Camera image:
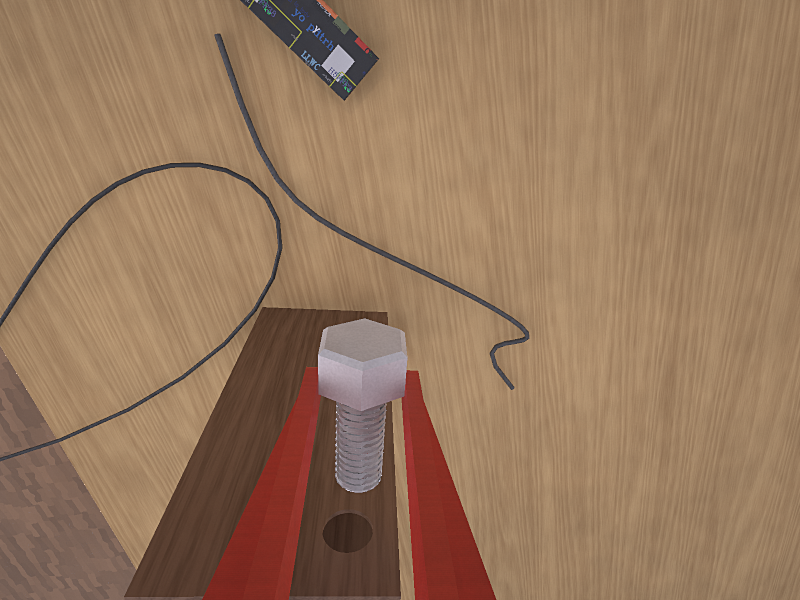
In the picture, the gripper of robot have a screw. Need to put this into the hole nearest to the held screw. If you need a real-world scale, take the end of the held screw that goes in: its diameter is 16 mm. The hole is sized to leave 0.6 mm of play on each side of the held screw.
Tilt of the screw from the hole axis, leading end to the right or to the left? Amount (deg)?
0°
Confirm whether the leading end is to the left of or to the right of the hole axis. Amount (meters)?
Right, 0.0030 m
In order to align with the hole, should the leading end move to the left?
Yes
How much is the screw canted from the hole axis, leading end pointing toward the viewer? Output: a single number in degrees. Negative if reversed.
0
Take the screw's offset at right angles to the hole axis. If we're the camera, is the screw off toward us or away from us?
away from us
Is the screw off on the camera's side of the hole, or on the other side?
the other side
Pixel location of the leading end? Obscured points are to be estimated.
(358, 475)
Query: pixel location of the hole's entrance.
(347, 530)
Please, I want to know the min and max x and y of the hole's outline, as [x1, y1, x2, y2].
[322, 509, 372, 552]
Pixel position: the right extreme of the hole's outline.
(373, 530)
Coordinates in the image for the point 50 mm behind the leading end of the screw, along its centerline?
(363, 349)
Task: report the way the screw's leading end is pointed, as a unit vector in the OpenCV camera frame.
[-0.06, 0.90, 0.43]
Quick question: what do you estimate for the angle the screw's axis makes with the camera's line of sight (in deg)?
44°
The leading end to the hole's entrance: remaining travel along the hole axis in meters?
0.0177 m
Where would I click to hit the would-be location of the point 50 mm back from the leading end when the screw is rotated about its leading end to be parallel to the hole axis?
(364, 349)
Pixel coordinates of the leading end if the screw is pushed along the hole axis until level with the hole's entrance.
(357, 512)
